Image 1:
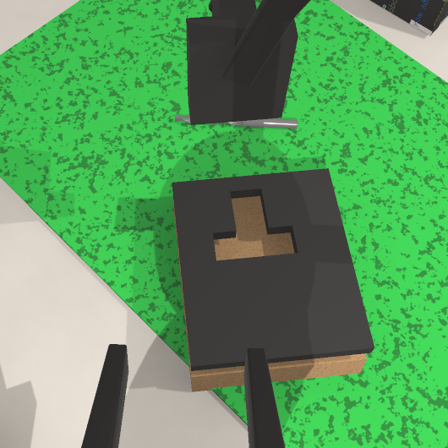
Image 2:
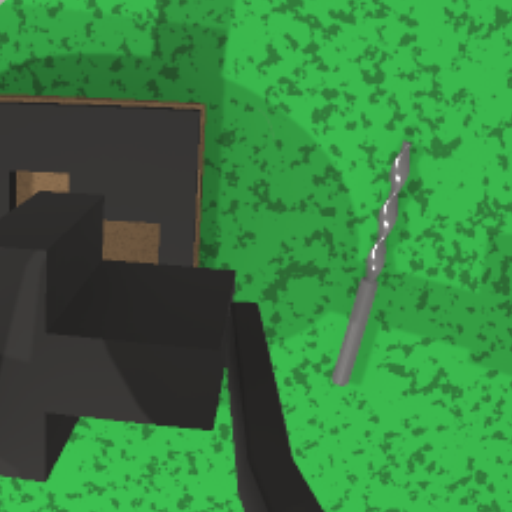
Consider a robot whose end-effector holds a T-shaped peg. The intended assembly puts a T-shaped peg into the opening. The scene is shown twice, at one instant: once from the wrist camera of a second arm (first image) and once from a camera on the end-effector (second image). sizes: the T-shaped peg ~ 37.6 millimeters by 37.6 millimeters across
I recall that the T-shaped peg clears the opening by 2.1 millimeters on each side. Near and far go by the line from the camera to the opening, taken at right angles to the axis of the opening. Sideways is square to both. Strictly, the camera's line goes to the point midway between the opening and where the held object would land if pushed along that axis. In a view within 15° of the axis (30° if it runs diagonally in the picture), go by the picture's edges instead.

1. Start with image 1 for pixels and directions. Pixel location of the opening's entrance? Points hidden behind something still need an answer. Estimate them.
x=251, y=222

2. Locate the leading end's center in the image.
x=230, y=86

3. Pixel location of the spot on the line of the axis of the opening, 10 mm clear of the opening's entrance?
x=253, y=211

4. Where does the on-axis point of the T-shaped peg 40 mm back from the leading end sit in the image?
x=236, y=2

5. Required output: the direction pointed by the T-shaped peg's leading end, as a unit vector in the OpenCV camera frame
[0.01, 0.38, 0.92]

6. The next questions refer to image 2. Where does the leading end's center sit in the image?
x=134, y=294

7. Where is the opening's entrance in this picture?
x=83, y=249

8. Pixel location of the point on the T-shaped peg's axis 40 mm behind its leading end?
x=88, y=377

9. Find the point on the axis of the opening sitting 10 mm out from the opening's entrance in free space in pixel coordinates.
x=76, y=258

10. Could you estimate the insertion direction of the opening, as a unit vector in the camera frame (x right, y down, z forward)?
[0.15, -0.24, 0.96]

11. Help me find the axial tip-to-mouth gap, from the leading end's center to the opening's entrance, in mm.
70.6 mm

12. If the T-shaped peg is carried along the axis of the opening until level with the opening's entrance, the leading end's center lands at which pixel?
x=167, y=213

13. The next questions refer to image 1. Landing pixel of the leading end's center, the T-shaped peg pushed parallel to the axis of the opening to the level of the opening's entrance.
x=224, y=188

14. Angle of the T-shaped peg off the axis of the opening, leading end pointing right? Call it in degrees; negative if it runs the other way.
-1

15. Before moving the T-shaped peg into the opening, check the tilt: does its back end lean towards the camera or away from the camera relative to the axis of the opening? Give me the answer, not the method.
towards

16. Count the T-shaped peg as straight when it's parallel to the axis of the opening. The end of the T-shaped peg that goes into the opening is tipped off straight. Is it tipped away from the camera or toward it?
away

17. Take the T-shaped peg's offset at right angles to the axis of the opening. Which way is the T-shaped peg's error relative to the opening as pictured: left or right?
Left

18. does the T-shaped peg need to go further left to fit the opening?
no

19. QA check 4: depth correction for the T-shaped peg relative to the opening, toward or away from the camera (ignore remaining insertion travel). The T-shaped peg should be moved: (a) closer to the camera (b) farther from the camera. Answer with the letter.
a

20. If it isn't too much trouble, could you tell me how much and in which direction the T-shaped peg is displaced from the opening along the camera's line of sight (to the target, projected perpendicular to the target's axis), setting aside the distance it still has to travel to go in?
19.9 mm away from the camera

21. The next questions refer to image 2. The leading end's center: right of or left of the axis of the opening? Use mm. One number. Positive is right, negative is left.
15.2

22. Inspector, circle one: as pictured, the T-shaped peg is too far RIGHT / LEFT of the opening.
Right

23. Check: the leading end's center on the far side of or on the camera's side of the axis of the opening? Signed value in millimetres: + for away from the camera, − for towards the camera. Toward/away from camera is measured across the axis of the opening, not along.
-20.6

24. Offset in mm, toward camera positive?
20.6 mm
